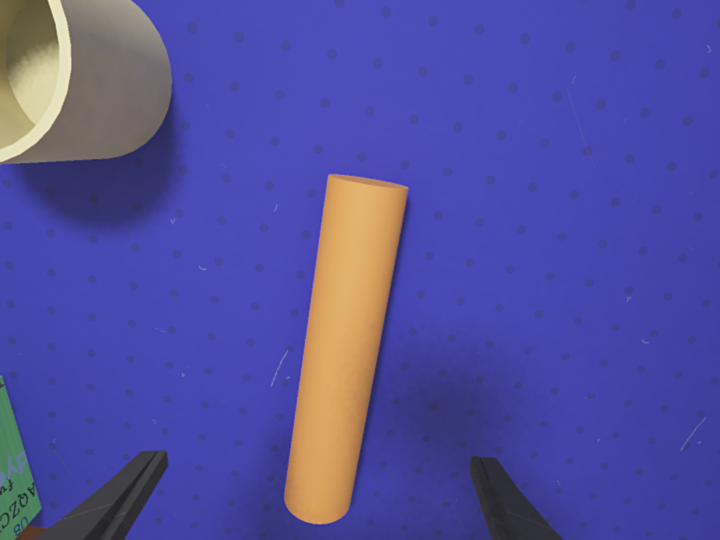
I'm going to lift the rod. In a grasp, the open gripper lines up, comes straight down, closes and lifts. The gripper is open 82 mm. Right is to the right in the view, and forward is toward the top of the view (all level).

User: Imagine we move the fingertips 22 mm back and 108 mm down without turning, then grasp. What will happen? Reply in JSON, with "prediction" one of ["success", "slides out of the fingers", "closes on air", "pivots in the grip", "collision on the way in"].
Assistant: {"prediction": "success"}

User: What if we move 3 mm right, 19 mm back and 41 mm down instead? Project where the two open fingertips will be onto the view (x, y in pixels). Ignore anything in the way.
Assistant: (227, 427) and (448, 432)

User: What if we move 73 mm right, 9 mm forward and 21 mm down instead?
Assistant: (427, 388) and (692, 393)

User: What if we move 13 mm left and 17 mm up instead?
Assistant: (83, 504) and (429, 510)

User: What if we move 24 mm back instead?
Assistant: (178, 530) and (464, 535)
